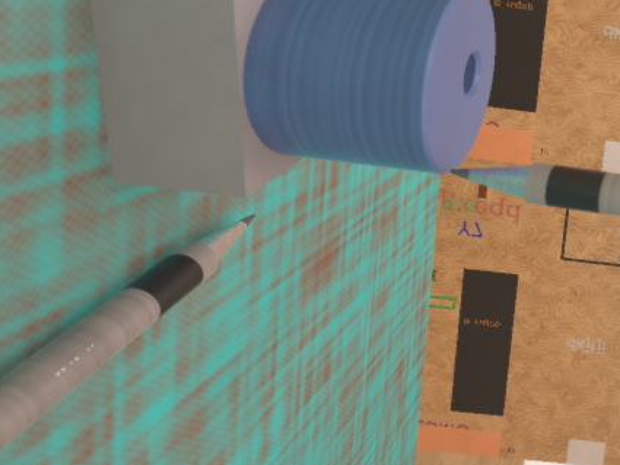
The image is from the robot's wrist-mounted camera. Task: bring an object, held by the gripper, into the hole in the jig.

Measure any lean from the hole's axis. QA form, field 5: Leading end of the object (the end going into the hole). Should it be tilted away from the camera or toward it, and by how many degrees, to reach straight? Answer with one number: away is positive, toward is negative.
-8°

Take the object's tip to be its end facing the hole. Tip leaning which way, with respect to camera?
Away from the camera.

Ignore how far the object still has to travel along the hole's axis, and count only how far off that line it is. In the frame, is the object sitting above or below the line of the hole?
Below

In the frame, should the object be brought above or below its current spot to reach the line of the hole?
Above

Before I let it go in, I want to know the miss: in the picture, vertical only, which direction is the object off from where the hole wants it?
Down

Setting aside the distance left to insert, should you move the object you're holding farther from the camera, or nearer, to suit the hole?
Farther
